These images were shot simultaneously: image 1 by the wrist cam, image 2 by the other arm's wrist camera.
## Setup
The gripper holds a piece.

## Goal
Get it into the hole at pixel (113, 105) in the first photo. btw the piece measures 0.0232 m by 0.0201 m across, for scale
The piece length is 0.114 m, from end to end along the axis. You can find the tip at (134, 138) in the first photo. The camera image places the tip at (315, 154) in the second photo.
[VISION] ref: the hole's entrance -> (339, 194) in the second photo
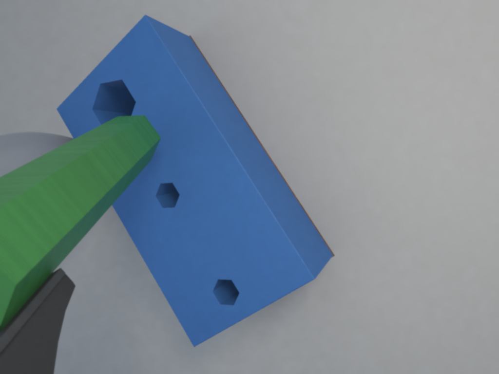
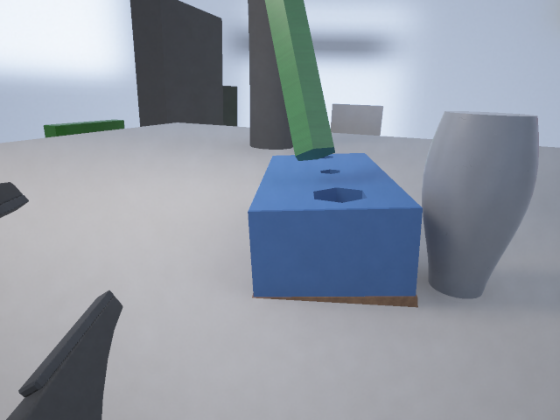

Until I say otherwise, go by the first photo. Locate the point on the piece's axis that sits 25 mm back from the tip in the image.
(116, 153)
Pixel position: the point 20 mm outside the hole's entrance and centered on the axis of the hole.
(81, 101)
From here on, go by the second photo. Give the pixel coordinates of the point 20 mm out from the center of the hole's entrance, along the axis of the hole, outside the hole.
(339, 151)
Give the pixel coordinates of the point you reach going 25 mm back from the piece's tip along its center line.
(306, 108)
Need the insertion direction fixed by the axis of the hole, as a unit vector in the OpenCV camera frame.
[0.04, 0.95, 0.30]
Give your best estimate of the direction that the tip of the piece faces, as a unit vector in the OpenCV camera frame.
[0.18, 0.98, -0.13]
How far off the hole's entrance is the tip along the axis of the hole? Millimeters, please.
14.5 mm
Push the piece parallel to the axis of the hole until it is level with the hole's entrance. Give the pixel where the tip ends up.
(315, 181)
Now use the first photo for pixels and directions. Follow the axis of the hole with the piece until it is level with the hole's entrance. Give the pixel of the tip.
(154, 139)
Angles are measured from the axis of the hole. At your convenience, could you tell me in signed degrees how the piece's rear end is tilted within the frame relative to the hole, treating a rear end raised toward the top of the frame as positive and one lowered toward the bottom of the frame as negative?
-11.4°
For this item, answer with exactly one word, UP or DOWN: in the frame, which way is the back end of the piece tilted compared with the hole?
DOWN
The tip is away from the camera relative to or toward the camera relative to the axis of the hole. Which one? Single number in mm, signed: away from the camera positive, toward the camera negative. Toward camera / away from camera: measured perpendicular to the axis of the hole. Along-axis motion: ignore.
-24.9
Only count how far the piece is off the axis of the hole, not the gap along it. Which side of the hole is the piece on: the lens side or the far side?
the lens side
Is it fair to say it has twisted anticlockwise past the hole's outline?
No
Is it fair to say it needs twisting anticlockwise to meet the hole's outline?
Yes
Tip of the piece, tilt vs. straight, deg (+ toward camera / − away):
-23.5°
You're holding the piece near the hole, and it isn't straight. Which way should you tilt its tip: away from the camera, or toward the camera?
toward
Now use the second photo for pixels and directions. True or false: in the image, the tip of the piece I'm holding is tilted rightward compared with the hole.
True
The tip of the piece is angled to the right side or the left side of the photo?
It is angled to the right side.
